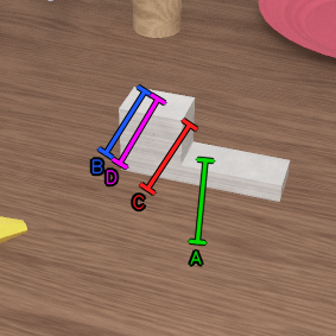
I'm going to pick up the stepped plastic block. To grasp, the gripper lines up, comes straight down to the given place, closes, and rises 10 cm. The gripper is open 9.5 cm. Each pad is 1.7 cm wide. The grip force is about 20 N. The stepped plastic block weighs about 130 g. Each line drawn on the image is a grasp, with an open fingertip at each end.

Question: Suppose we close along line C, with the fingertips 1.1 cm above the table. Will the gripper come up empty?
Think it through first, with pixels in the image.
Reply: Open fingertips: (147, 188) and (189, 124)
Way in: clear.
The fingers overlap it by 4.7 cm from their tips.
Width at the pads: 3.4 cm
Once gripped, the pads press on it head-on.
Weight: about 130 g
Center of mass: (181, 145), 0.9 cm horizontally from the middle of where it's gripped
The pads can hold that.
Answer: No
